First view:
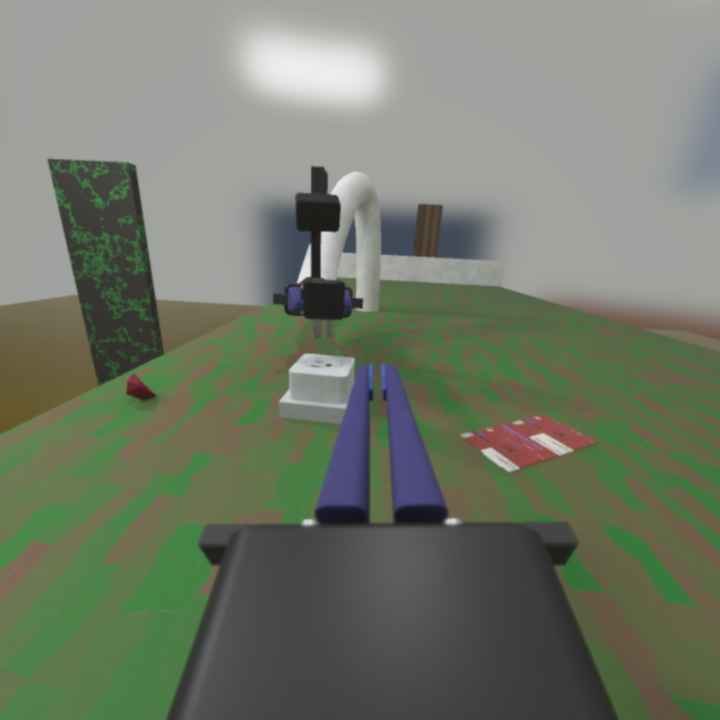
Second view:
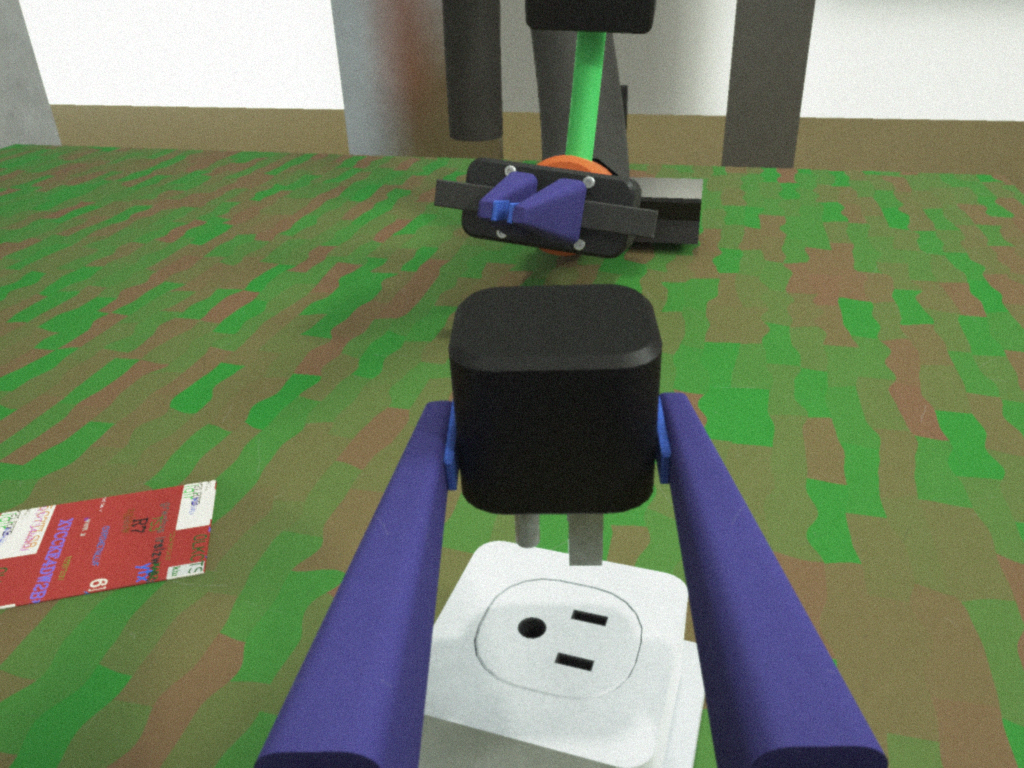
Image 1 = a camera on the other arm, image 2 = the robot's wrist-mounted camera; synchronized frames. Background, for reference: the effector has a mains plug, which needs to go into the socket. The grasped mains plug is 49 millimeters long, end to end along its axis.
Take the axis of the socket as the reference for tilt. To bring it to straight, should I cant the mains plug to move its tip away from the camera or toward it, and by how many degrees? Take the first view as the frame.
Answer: Tip away from the camera, 2°
